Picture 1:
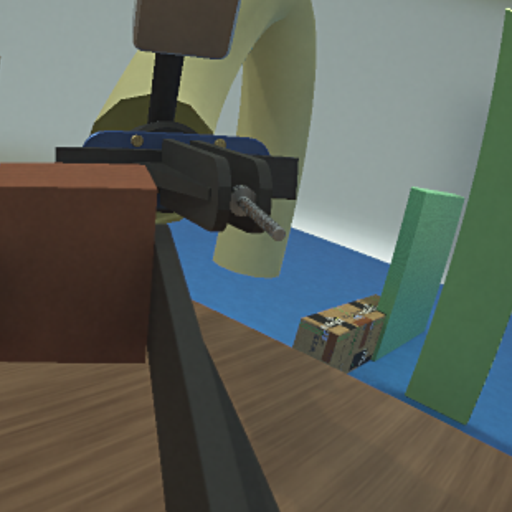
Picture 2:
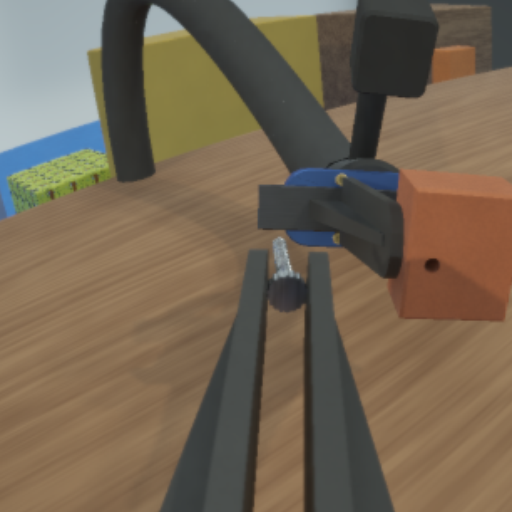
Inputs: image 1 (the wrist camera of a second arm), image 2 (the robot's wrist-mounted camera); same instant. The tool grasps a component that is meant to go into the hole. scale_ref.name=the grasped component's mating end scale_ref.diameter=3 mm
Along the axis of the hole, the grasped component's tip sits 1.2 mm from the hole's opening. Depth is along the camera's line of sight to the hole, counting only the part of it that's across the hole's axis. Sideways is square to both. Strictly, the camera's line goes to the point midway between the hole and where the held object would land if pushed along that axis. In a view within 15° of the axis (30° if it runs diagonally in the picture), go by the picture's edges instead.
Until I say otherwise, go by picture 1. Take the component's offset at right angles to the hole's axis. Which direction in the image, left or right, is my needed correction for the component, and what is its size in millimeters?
Left, 31.2 mm
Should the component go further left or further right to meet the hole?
left
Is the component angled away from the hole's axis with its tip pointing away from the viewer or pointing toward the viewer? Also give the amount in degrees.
1.9° away
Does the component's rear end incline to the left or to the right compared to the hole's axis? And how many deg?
2.8° left
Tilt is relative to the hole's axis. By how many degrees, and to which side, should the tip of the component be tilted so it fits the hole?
2.8° to the left
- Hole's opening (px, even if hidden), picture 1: (108, 252)
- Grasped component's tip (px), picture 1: (279, 234)
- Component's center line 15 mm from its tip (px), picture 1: (255, 212)
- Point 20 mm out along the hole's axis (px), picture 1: (104, 221)
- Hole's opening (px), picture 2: (432, 265)
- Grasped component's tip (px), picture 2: (279, 243)
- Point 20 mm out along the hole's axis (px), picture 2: (454, 304)
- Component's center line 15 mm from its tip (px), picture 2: (283, 270)
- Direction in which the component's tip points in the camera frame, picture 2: [-0.10, -0.45, 0.89]
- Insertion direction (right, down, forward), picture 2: [-0.04, -0.45, 0.89]
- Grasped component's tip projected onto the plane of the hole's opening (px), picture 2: (279, 241)
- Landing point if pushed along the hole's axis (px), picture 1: (281, 236)
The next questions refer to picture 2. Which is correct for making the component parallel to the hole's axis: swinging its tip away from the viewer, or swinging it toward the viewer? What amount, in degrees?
1.1° away
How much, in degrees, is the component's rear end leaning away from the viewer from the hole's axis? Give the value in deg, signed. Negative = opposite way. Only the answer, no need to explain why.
+1.1
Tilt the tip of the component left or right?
Right
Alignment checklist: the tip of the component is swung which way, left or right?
left
